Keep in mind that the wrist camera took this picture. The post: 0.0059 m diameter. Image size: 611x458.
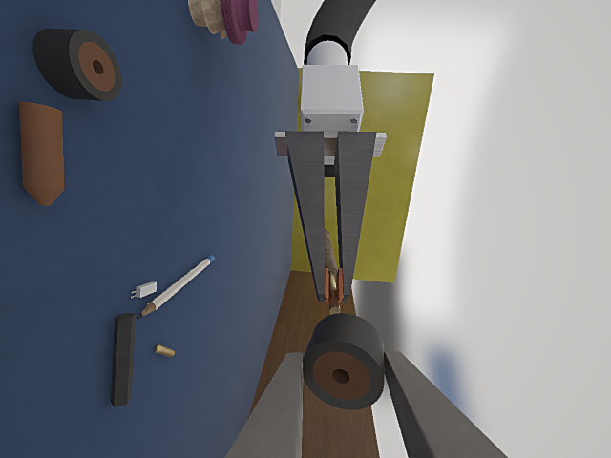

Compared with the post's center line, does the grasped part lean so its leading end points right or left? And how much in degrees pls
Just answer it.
Right, 15 degrees
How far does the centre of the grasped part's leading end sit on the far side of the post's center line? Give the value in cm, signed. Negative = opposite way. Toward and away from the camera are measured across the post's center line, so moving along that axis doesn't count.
0.07
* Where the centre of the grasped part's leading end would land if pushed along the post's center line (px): [341, 311]
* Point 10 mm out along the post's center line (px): [336, 323]
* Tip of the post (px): [335, 311]
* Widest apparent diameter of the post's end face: 11 px
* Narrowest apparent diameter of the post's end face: 9 px
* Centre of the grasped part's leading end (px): [347, 343]
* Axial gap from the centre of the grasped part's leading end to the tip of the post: 2.44 cm
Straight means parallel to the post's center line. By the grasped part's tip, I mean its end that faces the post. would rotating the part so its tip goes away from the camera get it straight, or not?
no
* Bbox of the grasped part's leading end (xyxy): [313, 312, 383, 372]
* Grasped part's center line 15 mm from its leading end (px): [342, 368]
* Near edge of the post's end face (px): [334, 306]
